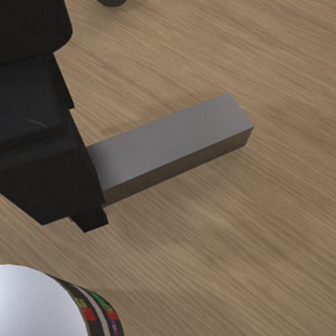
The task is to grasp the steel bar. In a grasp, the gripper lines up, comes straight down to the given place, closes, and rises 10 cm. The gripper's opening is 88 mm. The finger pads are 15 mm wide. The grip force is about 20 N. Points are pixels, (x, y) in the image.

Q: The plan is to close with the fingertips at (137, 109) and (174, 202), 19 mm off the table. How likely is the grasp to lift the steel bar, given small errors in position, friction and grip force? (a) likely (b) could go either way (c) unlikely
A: b
